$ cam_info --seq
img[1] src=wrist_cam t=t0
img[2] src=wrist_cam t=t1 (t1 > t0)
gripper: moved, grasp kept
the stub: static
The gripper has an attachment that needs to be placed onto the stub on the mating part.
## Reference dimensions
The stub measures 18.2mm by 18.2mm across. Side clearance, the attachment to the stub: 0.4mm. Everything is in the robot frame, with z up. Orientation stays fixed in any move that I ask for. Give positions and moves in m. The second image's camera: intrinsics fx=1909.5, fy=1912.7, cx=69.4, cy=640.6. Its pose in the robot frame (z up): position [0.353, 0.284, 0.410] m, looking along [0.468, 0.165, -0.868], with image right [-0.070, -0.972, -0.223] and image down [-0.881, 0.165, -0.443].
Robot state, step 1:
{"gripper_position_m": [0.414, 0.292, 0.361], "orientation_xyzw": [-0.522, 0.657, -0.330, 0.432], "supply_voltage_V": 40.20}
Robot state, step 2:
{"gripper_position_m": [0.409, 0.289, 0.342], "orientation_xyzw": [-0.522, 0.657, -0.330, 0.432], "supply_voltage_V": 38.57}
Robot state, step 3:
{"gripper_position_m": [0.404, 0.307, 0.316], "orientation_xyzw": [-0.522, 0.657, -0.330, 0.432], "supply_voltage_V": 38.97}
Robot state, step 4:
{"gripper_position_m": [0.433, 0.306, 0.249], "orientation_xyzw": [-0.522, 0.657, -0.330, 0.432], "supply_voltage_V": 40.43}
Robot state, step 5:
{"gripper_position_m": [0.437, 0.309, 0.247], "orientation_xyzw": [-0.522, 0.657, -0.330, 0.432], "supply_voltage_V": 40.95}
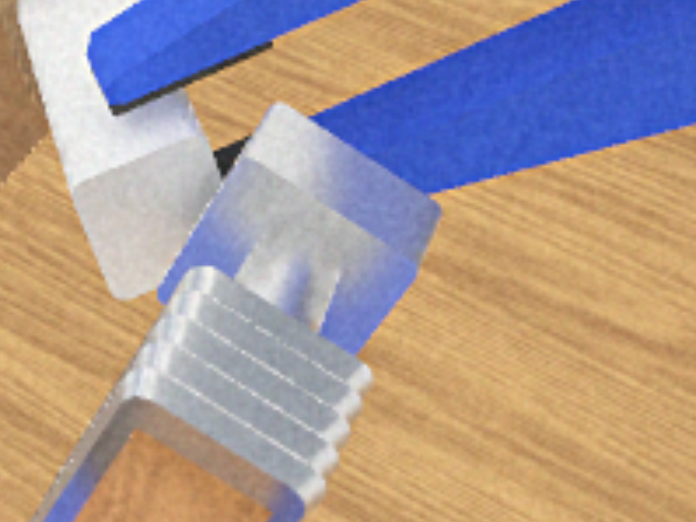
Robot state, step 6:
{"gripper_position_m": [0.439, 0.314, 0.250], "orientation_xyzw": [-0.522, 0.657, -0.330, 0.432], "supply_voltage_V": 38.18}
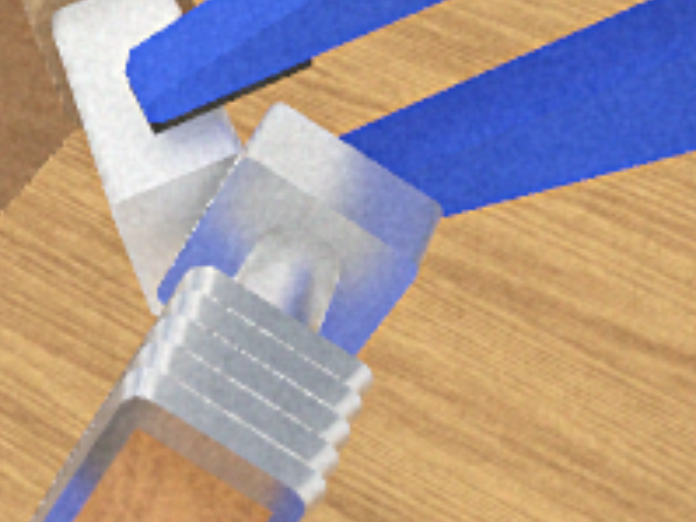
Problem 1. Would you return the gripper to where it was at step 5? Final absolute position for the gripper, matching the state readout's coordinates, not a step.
[0.437, 0.309, 0.247]
